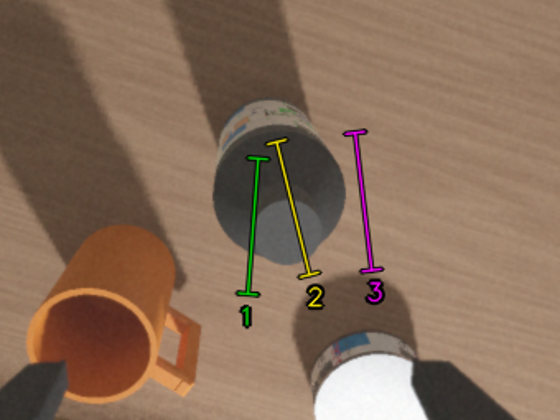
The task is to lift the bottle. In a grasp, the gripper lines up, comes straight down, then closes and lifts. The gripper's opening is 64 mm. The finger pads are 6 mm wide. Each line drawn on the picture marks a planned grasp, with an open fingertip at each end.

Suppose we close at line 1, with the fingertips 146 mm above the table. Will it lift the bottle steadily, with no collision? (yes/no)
no
